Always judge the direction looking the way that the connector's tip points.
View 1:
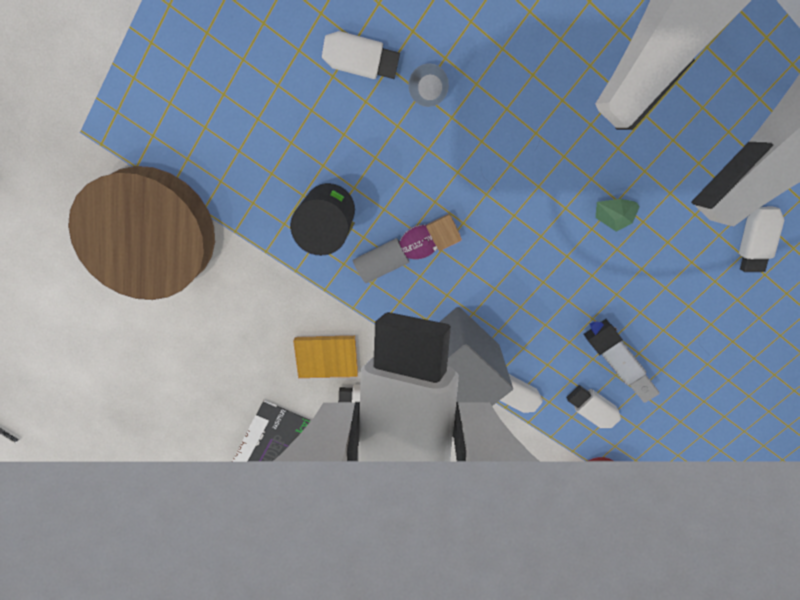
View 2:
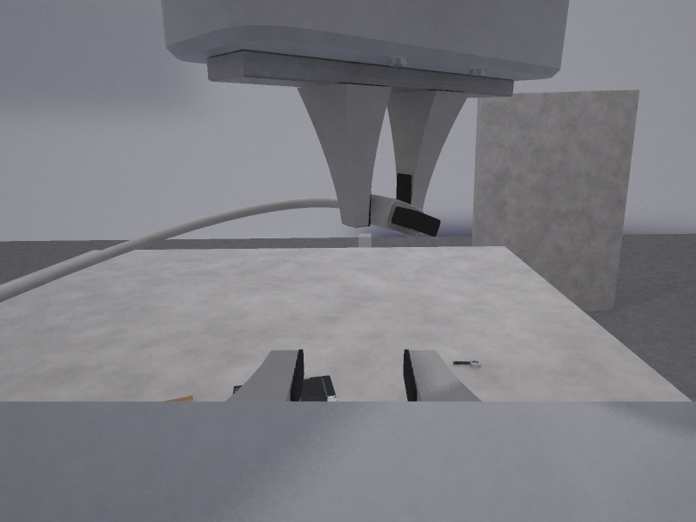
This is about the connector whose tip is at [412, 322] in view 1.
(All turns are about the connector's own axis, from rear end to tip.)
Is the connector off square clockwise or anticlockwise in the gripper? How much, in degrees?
21.3 degrees anticlockwise
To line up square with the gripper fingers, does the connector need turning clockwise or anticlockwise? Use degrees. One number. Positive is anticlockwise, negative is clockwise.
-21.3
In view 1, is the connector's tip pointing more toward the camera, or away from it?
toward
